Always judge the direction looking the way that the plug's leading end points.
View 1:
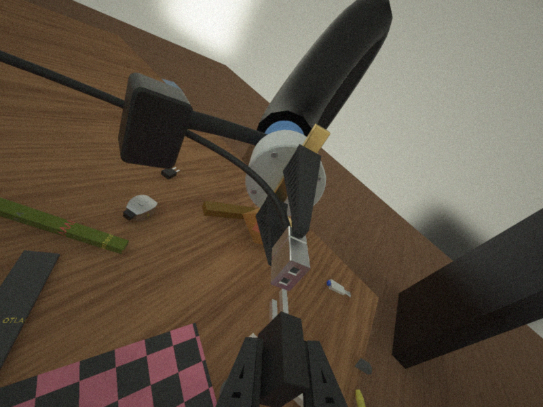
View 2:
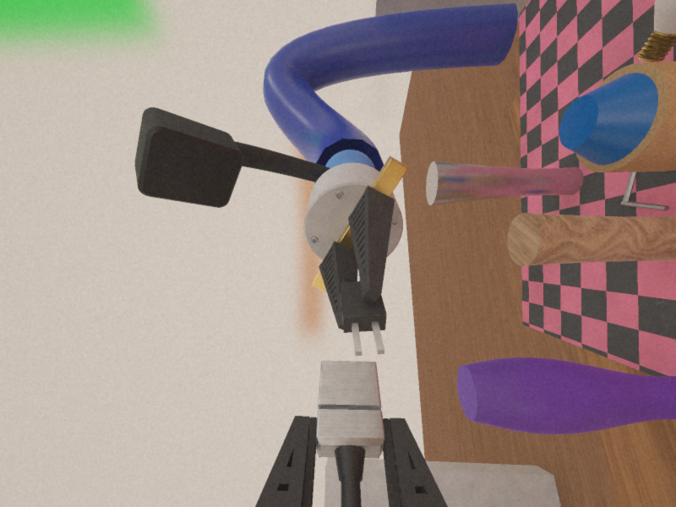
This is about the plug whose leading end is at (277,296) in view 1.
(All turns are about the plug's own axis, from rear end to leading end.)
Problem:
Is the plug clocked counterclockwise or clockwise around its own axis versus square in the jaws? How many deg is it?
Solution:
29.4 deg clockwise
